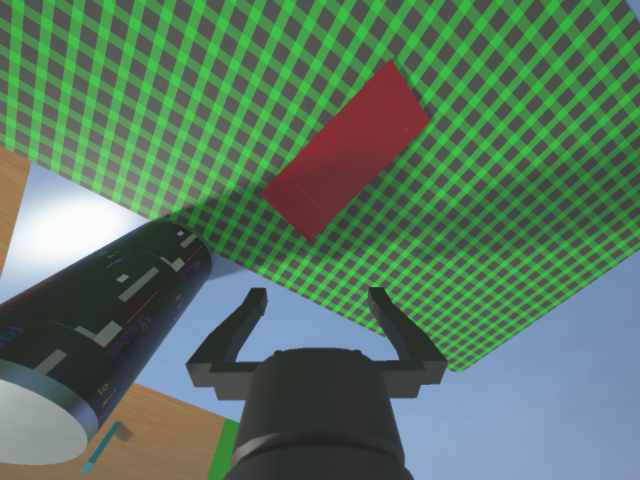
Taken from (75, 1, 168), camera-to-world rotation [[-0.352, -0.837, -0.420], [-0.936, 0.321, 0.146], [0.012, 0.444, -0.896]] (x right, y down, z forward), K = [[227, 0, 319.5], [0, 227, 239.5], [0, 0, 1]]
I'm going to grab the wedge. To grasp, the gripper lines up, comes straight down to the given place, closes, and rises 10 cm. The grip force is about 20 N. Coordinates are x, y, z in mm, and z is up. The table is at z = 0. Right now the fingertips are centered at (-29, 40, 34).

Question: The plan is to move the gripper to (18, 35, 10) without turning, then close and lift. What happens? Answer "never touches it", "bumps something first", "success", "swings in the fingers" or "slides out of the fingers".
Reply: slides out of the fingers
